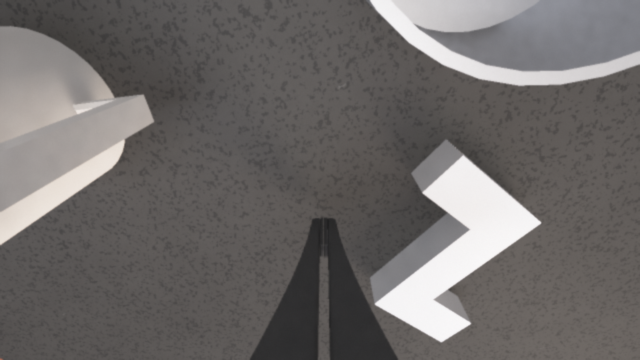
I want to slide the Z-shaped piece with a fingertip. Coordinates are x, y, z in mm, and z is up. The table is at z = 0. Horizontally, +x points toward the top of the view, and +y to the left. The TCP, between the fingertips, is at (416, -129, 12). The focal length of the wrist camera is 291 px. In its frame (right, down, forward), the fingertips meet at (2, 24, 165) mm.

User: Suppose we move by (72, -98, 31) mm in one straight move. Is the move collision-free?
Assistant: Yes.

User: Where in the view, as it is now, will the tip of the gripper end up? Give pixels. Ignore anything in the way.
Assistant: (603, 111)

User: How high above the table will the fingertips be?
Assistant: 43 mm

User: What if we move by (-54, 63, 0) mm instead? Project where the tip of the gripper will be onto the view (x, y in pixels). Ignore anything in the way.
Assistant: (227, 288)

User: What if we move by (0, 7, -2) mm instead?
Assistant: (311, 220)
